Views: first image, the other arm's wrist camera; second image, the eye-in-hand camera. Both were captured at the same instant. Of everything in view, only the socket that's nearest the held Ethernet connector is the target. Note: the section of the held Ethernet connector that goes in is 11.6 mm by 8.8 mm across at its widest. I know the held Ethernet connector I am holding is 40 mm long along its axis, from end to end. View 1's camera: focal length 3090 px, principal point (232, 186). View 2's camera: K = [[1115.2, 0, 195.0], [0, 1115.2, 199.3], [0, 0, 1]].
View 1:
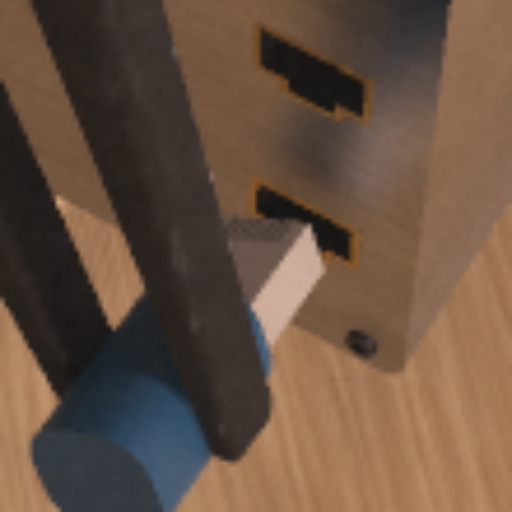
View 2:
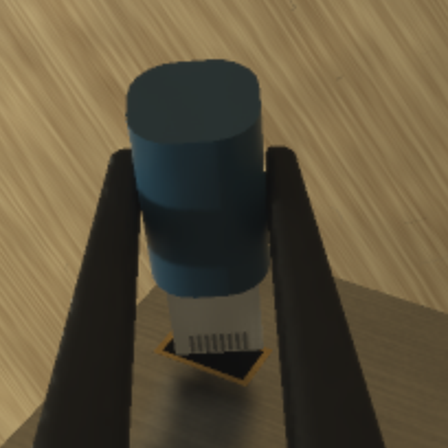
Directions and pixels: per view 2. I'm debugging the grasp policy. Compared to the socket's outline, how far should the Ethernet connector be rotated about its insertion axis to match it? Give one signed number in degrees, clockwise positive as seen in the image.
27°

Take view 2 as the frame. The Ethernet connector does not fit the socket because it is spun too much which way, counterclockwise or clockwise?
counterclockwise

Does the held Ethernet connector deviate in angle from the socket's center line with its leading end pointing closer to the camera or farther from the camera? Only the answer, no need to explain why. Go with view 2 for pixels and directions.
farther

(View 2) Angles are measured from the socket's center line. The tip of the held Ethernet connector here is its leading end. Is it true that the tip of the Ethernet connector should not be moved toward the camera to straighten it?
No

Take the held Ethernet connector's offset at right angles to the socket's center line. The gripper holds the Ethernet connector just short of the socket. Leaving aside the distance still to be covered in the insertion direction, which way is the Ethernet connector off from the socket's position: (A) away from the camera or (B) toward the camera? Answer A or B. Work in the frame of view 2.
B

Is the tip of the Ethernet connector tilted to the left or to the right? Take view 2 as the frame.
The tip is tilted to the right.

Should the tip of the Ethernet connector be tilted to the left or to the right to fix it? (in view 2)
The tip should be tilted to the left.
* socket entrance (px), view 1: (304, 222)
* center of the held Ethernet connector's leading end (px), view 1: (273, 240)
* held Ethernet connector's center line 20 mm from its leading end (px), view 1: (188, 358)
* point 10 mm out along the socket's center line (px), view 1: (258, 290)
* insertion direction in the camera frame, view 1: [0.52, -0.75, 0.42]
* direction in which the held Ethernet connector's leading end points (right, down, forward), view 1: [0.46, -0.61, 0.64]
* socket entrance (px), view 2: (213, 351)
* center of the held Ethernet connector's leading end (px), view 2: (219, 334)
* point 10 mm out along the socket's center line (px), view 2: (219, 292)
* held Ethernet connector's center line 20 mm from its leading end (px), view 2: (207, 228)
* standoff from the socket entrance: 5 mm
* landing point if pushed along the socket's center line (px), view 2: (216, 361)
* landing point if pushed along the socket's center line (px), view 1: (294, 209)
